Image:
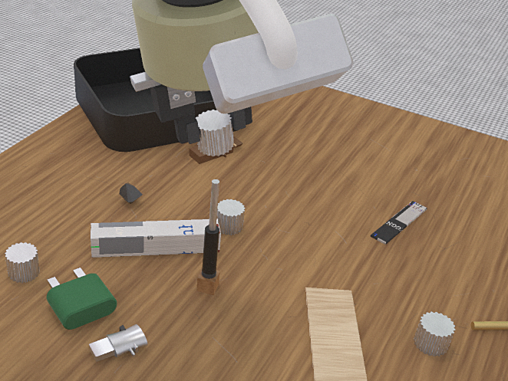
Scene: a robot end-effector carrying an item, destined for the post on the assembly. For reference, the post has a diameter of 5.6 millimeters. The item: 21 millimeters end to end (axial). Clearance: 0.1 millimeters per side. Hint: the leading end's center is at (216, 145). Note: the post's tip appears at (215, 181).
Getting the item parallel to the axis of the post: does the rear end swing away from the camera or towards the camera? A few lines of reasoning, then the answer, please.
Leading end at (216, 145)
20 mm back along its center line: (213, 121)
If it were straight, that would be at (217, 120)
The difference has a component of 1.2 px towards the camera
At about 0.73 px/mm, that's 1.2 / 0.73 = 1.6 mm
Its rear end leans asin(1.6 / 20) = 5° that way, so its leading end points away from the camera
=> away
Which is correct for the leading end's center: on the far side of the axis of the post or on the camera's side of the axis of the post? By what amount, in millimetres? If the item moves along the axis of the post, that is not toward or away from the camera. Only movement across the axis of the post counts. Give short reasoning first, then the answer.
Leading end at (216, 145), post at (215, 181)
Gap along the axis ≈ 28.2 mm
Pushed straight on, it lands at (213, 178)
Its miss has a component of 3.2 px away from the camera
Scale that way ≈ 0.78 px/mm
Offset = 3.2 / 0.78 = 4.1 mm
=> far side, 4.1 mm
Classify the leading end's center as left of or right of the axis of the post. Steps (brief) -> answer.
Leading end at (216, 145), post at (215, 181)
Gap along the axis ≈ 28.2 mm
Pushed straight on, it lands at (213, 178)
Its miss has a component of 2.4 px left
Scale that way ≈ 1.38 px/mm
Offset = 2.4 / 1.38 = 1.7 mm
=> left
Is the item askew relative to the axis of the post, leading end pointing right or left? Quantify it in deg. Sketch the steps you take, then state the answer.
Leading end at (216, 145)
20 mm back along its center line: (213, 121)
If it were straight, that would be at (217, 120)
The difference has a component of 4.5 px left
At about 1.46 px/mm, that's 4.5 / 1.46 = 3.1 mm
Its rear end leans asin(3.1 / 20) = 9° that way, so its leading end points right
=> right, 9 degrees
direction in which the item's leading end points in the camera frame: [0.11, 0.75, 0.66]
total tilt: 10 degrees
